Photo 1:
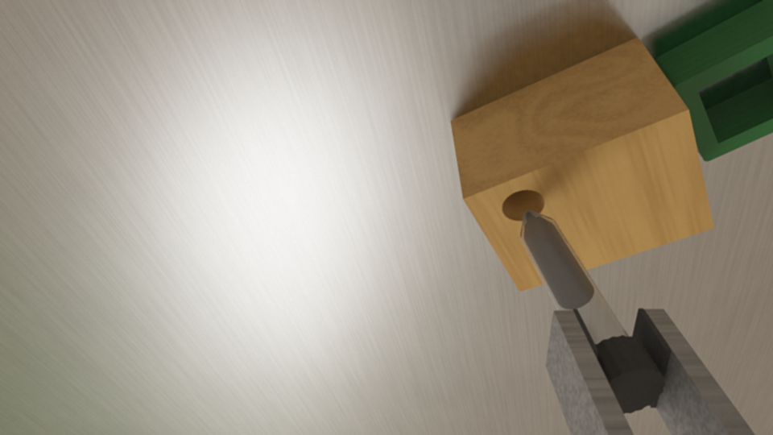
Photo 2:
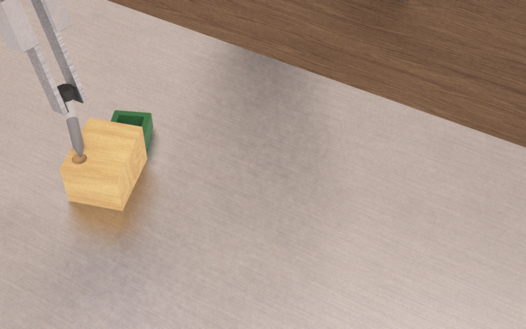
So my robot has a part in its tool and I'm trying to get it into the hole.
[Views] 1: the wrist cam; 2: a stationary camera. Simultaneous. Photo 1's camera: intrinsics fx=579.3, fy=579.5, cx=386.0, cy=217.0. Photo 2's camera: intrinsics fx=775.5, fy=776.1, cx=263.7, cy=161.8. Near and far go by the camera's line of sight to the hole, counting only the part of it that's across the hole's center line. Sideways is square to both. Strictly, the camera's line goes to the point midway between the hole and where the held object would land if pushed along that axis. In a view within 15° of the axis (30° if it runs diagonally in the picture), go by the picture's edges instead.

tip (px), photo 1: [528, 213]
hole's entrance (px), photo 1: [523, 205]
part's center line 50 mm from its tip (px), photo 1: [596, 330]
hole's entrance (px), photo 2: [79, 158]
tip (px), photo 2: [81, 157]
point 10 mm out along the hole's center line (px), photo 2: [77, 150]
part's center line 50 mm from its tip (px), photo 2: [68, 106]
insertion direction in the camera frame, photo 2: [0.00, 0.69, 0.73]
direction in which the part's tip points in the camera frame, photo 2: [0.07, 0.81, 0.58]
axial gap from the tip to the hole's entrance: 2 mm
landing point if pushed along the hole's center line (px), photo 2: [81, 158]
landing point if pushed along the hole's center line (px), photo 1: [526, 209]

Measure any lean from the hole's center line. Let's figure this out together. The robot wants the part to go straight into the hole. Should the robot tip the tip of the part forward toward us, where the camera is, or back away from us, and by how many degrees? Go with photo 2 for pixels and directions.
Back away from us, 12 degrees.

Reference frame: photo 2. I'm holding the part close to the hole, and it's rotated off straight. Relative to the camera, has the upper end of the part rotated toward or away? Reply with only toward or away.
away
